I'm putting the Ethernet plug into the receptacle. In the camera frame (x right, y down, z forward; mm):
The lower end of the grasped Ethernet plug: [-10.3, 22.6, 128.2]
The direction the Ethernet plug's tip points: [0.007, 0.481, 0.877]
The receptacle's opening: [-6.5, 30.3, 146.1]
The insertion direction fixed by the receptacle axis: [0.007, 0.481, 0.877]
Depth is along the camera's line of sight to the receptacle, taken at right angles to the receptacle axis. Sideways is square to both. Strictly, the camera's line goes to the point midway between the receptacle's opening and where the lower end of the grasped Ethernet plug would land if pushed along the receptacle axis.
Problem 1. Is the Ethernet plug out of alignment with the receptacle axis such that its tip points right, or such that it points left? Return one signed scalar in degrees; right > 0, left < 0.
0
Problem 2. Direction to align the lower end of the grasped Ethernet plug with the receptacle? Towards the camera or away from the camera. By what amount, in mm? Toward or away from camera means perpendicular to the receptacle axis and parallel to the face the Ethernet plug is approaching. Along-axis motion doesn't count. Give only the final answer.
Away, 1 mm
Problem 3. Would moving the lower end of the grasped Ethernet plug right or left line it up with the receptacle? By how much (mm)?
Right, 4 mm
